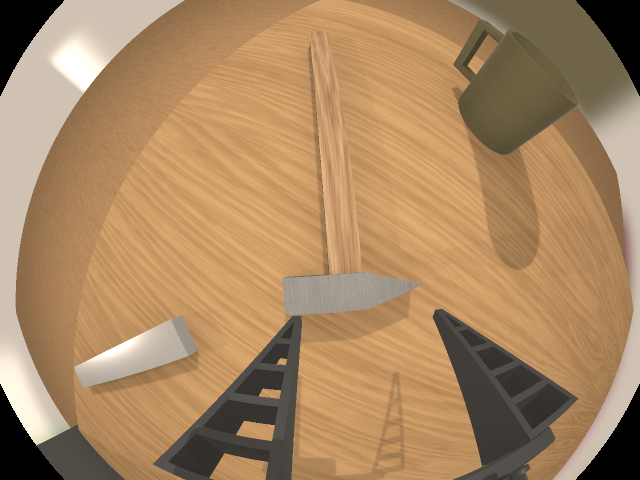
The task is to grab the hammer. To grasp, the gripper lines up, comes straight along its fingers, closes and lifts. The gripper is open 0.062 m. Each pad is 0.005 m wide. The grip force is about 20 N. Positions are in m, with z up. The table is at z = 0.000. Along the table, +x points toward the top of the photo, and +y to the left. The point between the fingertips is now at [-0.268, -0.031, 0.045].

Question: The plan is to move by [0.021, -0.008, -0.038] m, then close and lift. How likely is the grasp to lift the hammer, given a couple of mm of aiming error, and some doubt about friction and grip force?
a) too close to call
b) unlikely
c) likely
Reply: b
